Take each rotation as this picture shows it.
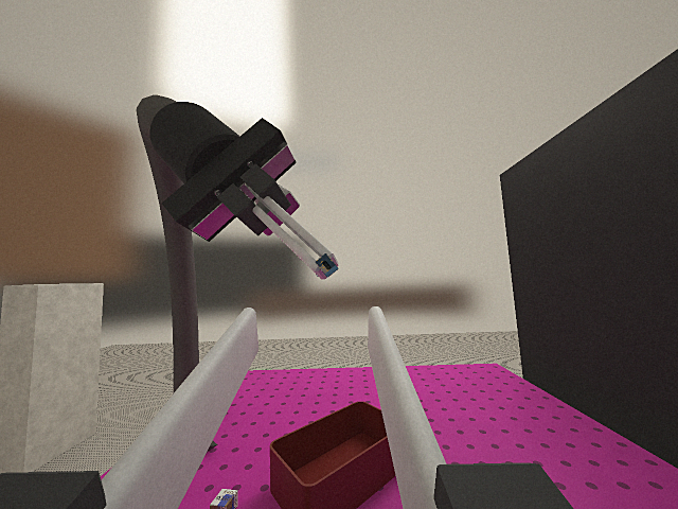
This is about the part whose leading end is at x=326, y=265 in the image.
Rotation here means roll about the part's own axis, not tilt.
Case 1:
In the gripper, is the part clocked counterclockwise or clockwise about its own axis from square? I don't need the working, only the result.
clockwise
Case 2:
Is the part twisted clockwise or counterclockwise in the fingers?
clockwise
